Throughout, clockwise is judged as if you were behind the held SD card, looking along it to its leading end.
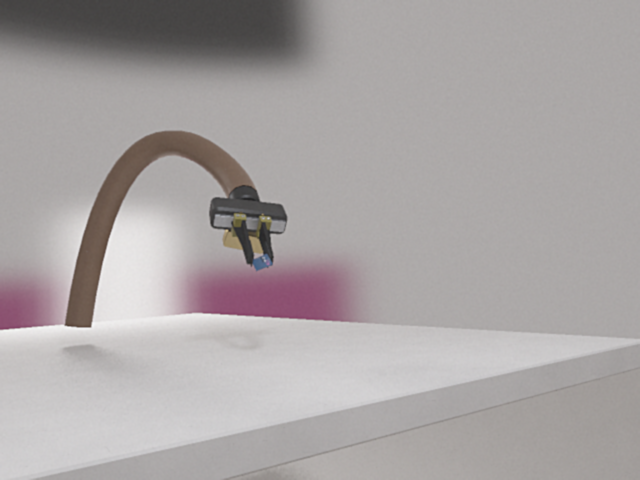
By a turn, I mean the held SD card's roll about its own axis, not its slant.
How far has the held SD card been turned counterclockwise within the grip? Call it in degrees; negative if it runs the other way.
-27
